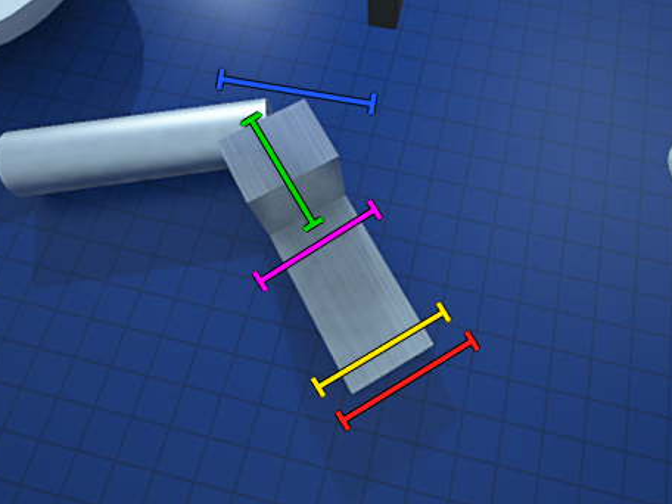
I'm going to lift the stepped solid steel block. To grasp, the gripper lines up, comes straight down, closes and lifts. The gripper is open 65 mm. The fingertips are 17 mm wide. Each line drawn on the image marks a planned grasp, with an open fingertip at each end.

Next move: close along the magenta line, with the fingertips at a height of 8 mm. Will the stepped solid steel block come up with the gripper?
Yes
